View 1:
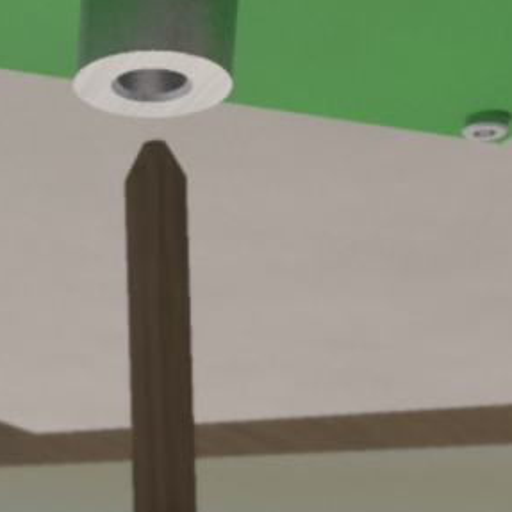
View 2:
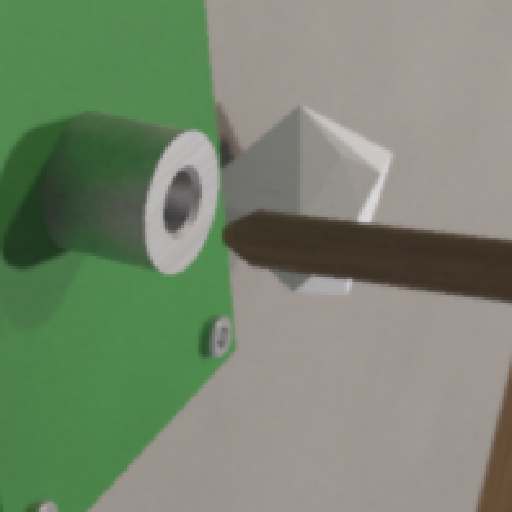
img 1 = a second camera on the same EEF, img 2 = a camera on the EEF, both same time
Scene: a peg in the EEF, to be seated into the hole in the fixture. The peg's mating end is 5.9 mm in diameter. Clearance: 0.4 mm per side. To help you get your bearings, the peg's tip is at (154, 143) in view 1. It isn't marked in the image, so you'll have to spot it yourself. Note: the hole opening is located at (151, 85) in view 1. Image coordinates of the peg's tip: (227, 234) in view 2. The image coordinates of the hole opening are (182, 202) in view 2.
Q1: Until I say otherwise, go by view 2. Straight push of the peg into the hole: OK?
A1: Not yet. Tilt the peg's back end 4.5° down in the image and 3.9° away from the camera, pivoting on its tip. Shift the peg 2.2 mm up in the image and 2.5 mm away from the camera. Then guide it straight in.
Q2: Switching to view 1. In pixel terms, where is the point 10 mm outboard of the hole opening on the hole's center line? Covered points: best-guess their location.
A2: (144, 185)
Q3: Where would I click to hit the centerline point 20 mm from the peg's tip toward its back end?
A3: (160, 350)
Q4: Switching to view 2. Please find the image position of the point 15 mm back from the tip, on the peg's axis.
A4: (359, 251)
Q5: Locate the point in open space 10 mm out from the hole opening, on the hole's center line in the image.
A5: (267, 221)
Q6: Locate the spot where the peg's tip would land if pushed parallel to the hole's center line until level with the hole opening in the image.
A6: (167, 221)
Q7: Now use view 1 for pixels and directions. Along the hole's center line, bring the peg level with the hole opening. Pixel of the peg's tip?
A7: (159, 71)
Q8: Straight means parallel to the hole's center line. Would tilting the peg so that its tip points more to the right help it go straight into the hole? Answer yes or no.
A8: yes
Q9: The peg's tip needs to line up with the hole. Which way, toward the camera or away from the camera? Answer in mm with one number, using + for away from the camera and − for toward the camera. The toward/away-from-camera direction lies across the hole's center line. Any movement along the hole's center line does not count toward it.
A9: 3.3
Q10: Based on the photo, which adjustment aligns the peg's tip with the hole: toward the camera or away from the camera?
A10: away
